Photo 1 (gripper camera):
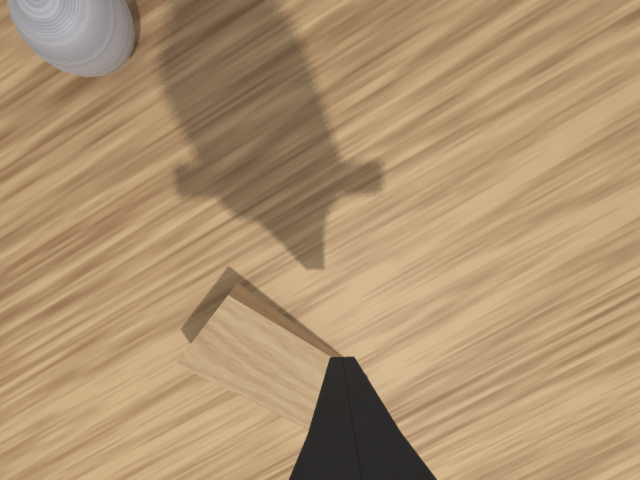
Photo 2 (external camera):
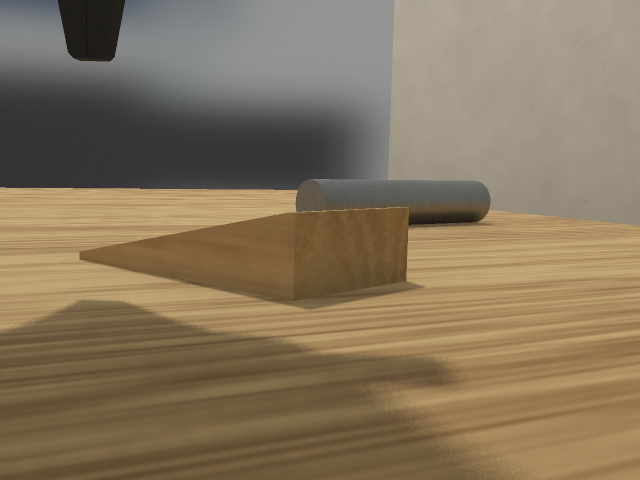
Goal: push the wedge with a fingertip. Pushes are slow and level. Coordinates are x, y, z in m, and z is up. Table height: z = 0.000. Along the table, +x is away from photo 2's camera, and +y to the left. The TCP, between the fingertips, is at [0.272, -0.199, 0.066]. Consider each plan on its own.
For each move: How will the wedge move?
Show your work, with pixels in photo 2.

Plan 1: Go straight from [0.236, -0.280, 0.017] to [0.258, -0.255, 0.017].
Center of mass: [261, 249]
Path: [369, 247] to [275, 236]
Looking along the push, its line passes 0.025 m left of the center of mass.
Pushing on the left turns it clockwise.
Answer: It slides, and turns clockwise by about 10° (seen from above).

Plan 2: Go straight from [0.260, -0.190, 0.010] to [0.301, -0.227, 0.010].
Center of mass: [261, 249]
Path: [48, 253] to [201, 241]
Looking along the push, its line passes 0.019 m left of the center of mass.
Pushing on the left turns it clockwise.
Answer: It slides, and turns clockwise by about 20° (seen from above).

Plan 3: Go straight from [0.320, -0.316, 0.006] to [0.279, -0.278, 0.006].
Center of mass: [261, 249]
Path: [453, 254] to [355, 267]
Looking along the push, its line passes 0.034 m left of the center of mass.
Pushing on the left turns it clockwise.
Answer: It slides, and turns clockwise by about 20° (seen from above).

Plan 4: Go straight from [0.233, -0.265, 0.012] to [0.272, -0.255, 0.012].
Center of mass: [261, 249]
Path: [312, 268] to [277, 248]
The line of the push goes through the center of mass.
That leaves almost no lever to turn it.
Answer: It slides along with almost no turn.

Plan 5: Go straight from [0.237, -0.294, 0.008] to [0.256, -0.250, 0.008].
Center of mass: [261, 249]
Path: [423, 283] to [259, 268]
Looking along the push, its line passes 0.036 m left of the center of mass.
Pushing on the left turns it clockwise.
Answer: It slides, and turns clockwise by about 15° (seen from above).
